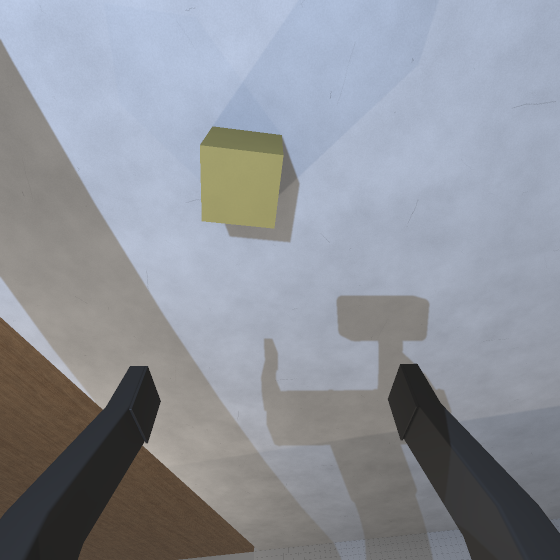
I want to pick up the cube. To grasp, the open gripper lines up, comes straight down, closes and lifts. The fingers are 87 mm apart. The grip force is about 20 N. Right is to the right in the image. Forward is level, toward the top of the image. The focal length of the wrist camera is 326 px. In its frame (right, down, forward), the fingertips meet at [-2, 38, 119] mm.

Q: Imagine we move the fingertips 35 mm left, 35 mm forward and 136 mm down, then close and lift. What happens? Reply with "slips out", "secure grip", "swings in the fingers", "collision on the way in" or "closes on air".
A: secure grip

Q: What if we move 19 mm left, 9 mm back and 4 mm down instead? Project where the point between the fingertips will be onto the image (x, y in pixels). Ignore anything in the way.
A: [226, 389]

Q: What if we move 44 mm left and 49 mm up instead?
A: [93, 558]

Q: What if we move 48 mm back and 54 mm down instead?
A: [275, 354]

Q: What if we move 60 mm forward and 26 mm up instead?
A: [272, 309]

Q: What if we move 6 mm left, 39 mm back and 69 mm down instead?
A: [264, 325]

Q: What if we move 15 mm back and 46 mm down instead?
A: [274, 323]

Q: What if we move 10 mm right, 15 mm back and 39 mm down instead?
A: [295, 334]

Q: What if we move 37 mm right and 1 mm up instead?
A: [376, 385]
